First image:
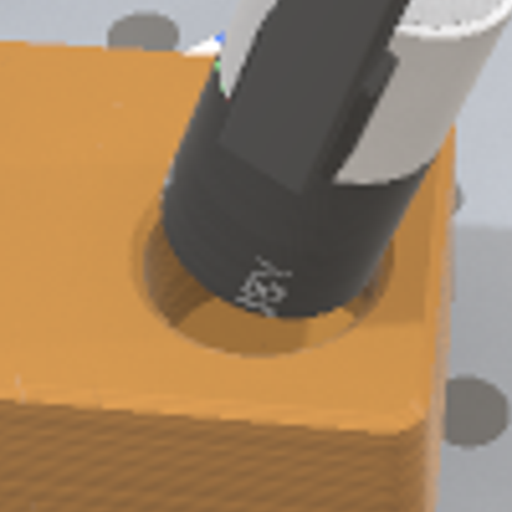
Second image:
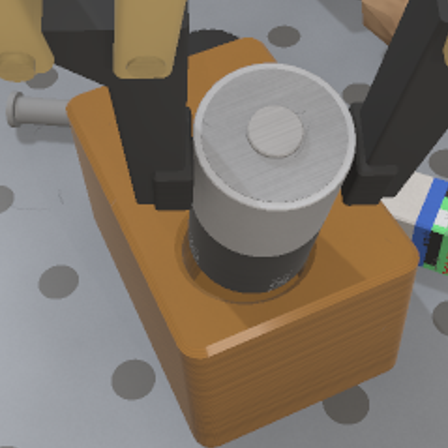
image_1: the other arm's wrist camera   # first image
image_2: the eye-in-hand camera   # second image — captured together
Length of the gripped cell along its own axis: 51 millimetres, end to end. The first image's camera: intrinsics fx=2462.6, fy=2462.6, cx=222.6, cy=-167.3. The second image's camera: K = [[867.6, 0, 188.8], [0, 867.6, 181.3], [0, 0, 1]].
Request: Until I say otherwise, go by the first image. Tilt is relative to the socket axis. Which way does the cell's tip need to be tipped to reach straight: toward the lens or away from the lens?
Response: Toward the lens, by 5°.
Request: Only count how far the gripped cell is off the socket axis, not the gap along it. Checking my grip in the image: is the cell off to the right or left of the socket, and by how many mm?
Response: Right, 1.0 mm
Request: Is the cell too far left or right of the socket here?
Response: right
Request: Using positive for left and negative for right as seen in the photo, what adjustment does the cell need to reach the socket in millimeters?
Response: +1.0 mm
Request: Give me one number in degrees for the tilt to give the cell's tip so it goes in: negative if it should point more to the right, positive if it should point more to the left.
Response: -18°
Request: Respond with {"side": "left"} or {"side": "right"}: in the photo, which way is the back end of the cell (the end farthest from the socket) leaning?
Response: {"side": "right"}
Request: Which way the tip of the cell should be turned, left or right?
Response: It should be turned to the right.
